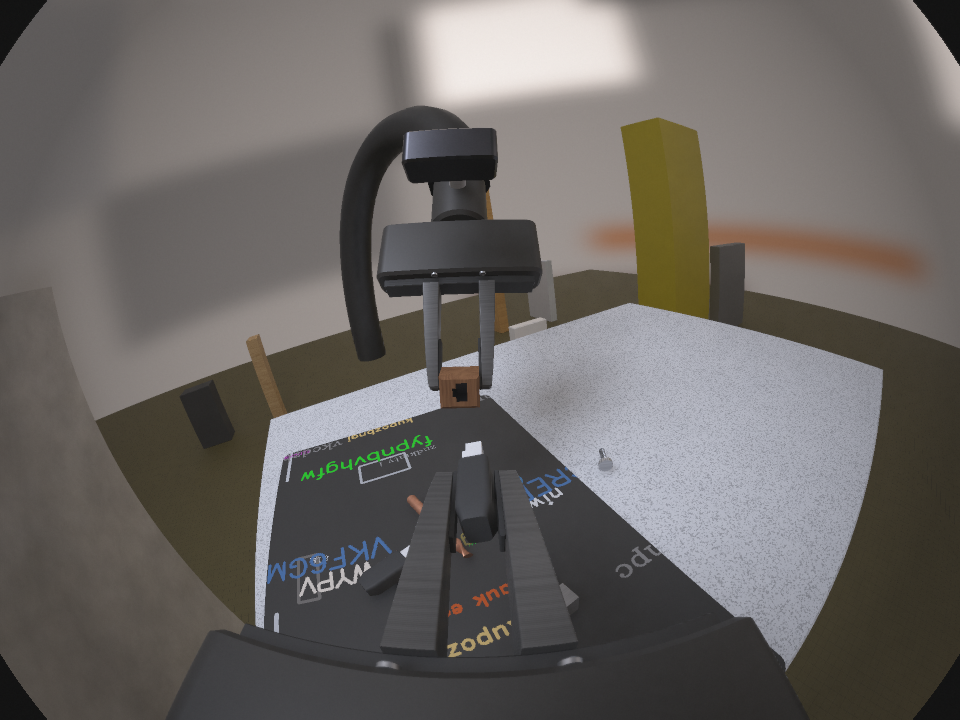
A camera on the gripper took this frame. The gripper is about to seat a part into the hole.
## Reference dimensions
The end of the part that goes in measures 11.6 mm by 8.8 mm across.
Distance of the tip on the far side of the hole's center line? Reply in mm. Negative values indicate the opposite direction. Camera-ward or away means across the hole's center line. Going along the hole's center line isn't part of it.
+4

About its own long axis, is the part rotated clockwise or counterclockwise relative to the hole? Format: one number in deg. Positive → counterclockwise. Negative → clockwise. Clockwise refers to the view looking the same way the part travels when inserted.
+10.2

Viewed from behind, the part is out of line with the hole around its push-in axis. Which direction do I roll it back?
Clockwise

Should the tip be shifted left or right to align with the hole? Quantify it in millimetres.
left, 8 mm

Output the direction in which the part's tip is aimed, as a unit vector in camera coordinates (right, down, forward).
[-0.02, -0.24, 0.97]

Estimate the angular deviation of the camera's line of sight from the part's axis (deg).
29.3°

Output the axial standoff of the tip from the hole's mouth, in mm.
67 mm

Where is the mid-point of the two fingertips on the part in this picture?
x=476, y=478

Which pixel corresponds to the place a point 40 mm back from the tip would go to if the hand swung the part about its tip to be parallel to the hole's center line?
x=477, y=511

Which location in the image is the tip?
x=476, y=453

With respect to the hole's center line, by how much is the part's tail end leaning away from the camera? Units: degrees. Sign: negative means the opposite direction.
0.0

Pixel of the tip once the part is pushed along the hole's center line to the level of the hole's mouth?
x=475, y=399

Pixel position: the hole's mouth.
x=461, y=392

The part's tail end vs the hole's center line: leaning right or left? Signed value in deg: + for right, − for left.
0.0
